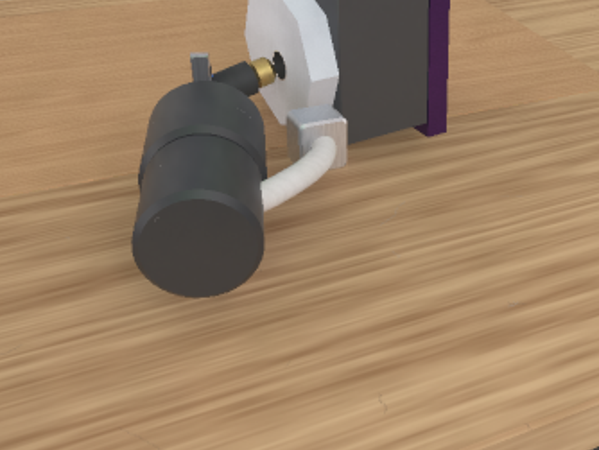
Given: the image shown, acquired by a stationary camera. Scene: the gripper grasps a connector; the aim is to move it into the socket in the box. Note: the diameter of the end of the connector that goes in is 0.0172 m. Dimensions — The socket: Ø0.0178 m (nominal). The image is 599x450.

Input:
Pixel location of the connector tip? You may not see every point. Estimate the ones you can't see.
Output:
(271, 68)
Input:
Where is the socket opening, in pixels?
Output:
(279, 65)
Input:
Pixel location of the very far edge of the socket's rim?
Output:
(273, 66)
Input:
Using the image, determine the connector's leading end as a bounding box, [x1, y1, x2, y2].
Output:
[266, 59, 276, 77]
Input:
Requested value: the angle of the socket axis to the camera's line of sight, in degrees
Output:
67°
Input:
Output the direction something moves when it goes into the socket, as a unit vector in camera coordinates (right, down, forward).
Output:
[0.82, -0.25, 0.52]
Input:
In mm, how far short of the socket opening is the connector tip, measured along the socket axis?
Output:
5.0 mm
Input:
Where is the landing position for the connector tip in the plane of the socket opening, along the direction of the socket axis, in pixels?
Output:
(278, 66)
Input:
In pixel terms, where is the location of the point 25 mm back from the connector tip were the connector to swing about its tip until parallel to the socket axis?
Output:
(233, 76)
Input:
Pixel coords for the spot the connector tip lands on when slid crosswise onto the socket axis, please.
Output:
(271, 67)
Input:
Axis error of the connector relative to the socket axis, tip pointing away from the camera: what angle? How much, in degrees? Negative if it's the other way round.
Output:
-5
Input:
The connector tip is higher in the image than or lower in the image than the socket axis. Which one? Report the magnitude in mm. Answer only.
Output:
lower, 0.6 mm
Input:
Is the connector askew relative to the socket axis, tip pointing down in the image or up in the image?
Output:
up
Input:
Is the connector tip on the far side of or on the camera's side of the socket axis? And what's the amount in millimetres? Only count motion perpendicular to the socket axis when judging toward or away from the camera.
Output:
Unclear from this view: somewhere between 9.0 mm to the camera's side and 3.0 mm to the far side. I'd look again from closer, or from another side.
